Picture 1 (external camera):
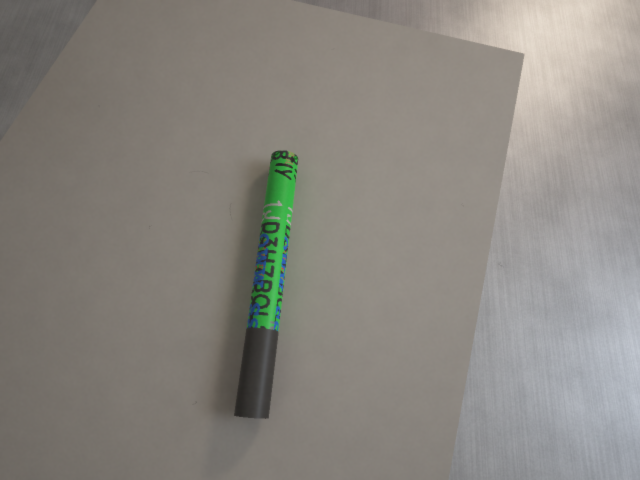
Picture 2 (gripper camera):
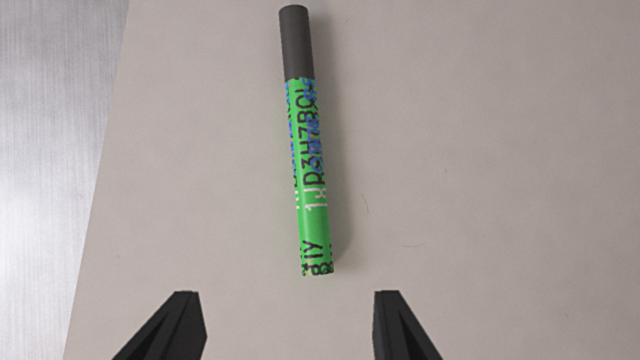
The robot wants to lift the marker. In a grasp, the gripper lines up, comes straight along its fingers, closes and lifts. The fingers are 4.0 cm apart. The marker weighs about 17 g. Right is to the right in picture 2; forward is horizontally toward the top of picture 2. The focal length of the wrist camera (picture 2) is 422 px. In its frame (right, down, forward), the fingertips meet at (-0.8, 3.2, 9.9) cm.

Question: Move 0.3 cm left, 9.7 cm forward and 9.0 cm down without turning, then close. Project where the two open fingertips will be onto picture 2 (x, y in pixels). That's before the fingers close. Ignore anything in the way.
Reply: (260, 66) and (344, 65)

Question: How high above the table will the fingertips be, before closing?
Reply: 3.2 cm

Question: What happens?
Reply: The fingers miss it, and close on air.
